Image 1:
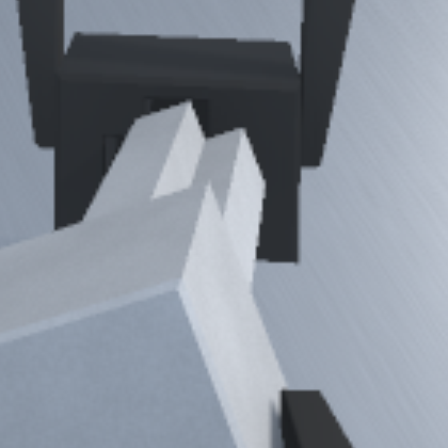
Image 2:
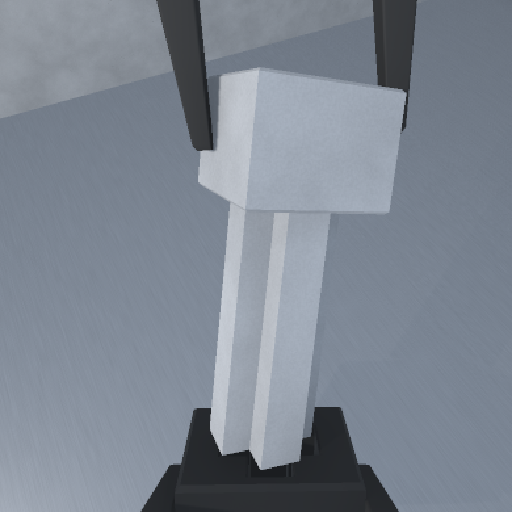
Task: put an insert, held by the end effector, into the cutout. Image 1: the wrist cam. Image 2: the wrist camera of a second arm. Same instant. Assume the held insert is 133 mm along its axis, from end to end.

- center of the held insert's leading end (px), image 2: [260, 432]
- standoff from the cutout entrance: 3 mm
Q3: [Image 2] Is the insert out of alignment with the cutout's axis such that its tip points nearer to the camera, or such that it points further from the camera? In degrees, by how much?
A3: further, 1°
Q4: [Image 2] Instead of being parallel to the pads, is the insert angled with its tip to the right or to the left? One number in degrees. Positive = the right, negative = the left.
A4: -11
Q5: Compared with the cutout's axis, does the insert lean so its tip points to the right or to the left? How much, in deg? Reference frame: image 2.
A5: left, 6°
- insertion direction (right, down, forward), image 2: [0.00, 0.99, 0.14]
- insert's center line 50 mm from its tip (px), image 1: [161, 259]
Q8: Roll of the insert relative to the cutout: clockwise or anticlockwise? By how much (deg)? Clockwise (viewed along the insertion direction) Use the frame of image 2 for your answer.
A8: anticlockwise, 23°
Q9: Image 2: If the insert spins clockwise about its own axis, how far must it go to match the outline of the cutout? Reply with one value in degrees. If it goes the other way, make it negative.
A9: 23
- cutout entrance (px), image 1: [175, 171]
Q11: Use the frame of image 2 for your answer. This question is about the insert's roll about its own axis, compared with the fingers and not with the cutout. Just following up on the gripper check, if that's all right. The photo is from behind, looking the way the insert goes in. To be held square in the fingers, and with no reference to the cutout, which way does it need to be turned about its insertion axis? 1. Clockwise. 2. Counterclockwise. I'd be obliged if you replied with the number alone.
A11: 1
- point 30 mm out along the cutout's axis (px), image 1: [171, 218]
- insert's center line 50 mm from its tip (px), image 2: [273, 310]
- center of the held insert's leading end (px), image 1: [188, 177]
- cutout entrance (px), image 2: [269, 440]
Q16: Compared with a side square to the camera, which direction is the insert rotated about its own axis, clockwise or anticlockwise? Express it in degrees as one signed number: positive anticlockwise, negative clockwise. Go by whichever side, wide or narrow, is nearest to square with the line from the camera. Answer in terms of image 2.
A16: 27
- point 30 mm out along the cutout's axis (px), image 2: [269, 367]
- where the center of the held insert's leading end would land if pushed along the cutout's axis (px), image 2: [260, 439]
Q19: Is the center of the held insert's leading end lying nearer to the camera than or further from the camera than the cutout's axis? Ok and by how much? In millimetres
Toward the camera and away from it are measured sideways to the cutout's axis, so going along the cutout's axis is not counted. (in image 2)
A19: 0 mm
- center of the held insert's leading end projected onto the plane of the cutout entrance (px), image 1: [188, 172]
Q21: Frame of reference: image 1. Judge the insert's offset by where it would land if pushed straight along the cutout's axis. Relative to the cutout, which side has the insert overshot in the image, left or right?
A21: Right
